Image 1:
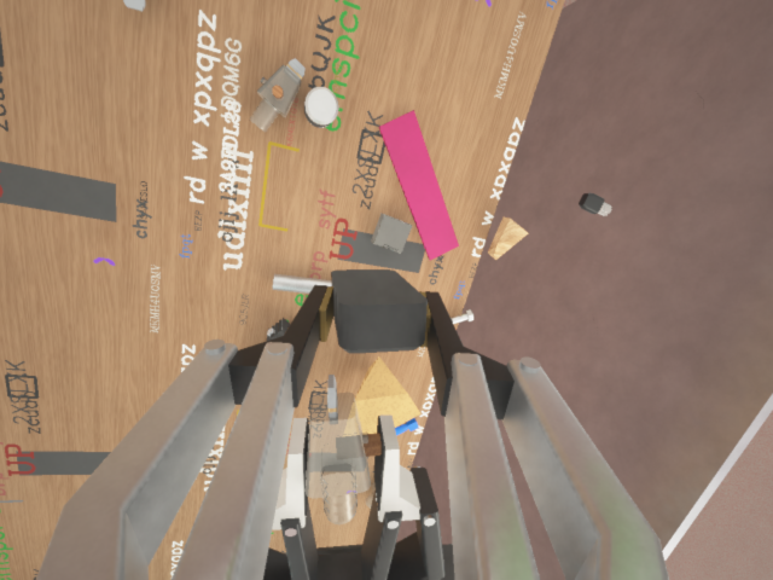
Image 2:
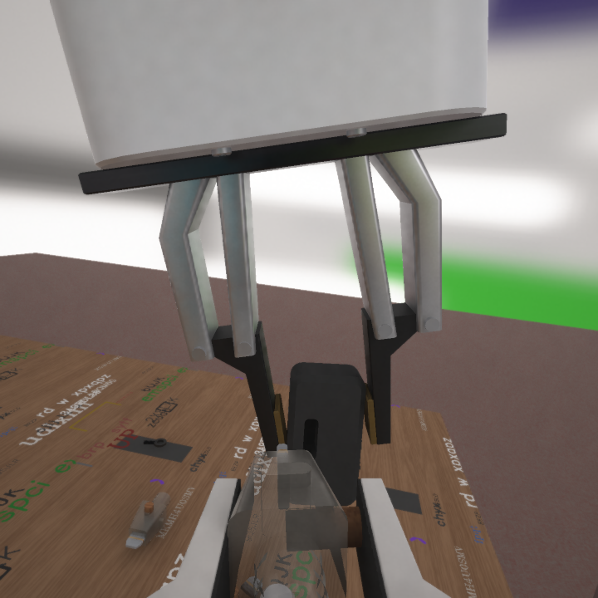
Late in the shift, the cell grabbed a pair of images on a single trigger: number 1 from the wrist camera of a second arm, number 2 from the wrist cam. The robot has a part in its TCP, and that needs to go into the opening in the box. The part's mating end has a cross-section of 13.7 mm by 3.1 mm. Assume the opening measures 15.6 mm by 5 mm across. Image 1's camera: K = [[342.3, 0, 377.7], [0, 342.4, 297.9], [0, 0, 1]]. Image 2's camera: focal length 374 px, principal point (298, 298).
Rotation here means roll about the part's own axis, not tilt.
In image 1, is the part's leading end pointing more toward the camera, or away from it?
toward
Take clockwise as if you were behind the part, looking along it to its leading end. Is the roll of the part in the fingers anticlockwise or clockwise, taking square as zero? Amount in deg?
0 degrees
